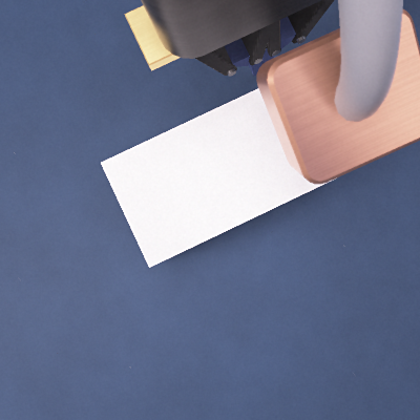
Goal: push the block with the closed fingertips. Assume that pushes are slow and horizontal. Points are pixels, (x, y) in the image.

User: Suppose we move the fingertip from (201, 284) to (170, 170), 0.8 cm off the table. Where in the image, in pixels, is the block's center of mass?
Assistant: (222, 174)

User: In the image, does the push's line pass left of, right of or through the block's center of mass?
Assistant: Left of it

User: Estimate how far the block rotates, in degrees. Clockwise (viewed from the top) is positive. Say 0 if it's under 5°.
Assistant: 36
